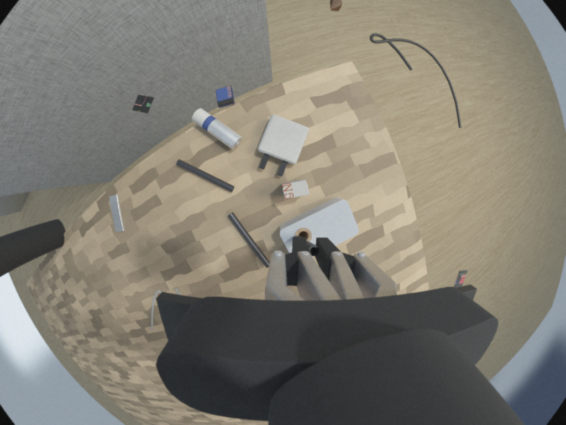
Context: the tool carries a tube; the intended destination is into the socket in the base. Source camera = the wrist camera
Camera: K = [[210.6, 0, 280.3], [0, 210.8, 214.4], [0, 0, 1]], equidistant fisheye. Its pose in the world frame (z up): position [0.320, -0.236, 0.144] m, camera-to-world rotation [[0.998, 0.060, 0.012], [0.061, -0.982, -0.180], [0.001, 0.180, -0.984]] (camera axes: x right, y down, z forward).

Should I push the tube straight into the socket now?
Not yet. Tilt the tube's rear end 7.4° left and 9.3° away from the camera, pivoting on its tip. Move the tube 0.77 cm right. Then slide it straight in.
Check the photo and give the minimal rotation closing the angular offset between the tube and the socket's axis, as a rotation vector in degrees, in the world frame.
[11, -4, 0]
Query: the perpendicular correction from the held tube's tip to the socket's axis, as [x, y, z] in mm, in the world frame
[7.3, 2.4, 0.0]
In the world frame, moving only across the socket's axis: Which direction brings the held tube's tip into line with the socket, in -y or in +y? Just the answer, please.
+y
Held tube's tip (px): (296, 239)
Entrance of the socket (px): (303, 236)
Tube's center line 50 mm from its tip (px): (305, 245)
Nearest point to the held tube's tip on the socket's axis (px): (303, 237)
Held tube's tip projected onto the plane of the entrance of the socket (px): (296, 238)
